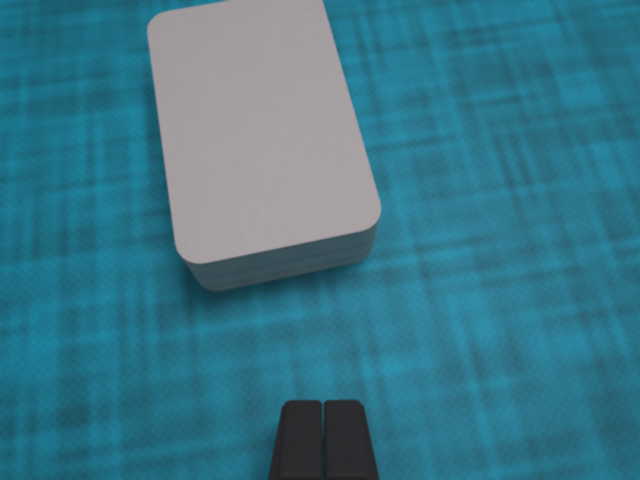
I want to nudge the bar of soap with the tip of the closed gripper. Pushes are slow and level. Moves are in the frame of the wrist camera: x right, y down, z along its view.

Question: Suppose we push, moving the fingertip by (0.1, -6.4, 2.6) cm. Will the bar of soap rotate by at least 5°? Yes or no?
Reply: Yes

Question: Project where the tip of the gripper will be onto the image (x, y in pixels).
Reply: (325, 156)

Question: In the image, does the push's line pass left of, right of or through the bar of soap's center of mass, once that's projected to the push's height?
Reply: Right of it
